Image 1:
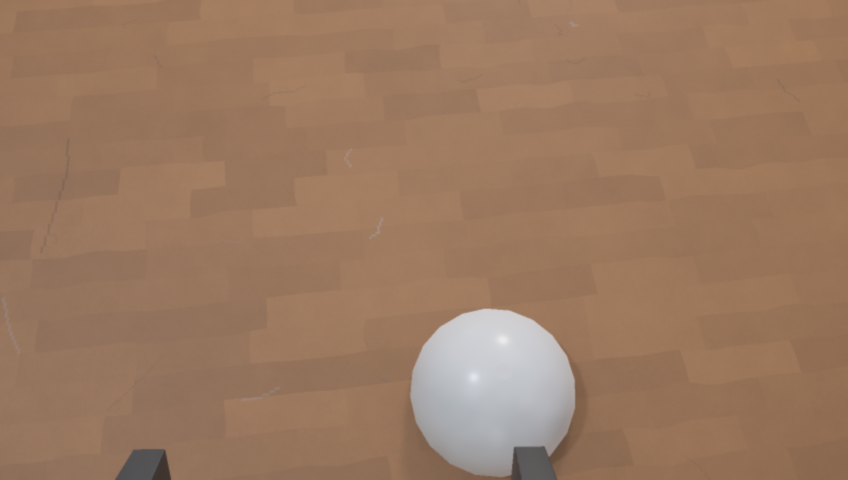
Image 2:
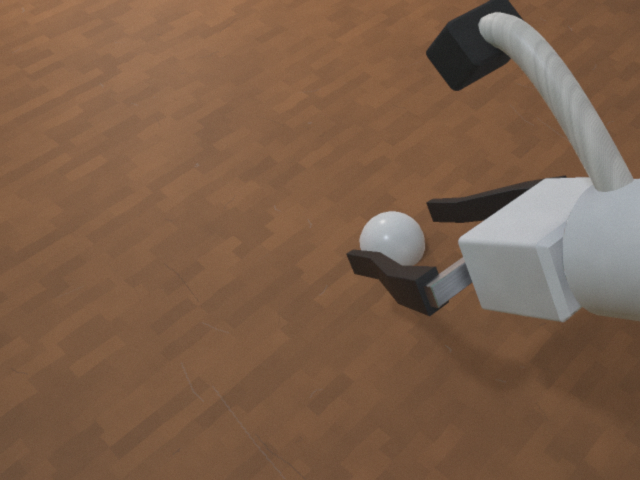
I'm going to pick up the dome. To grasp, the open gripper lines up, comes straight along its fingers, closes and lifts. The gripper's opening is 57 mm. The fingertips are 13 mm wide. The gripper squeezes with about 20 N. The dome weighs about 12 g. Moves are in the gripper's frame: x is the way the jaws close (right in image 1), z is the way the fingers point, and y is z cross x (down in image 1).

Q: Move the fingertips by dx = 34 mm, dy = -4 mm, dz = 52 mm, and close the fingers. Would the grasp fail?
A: Yes.

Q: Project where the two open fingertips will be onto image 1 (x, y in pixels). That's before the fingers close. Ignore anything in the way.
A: (383, 297) and (622, 297)

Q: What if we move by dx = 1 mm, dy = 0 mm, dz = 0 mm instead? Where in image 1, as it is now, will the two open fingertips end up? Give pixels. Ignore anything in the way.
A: (177, 478) and (517, 475)

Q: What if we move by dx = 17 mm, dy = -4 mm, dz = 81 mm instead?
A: (324, 244) and (531, 244)
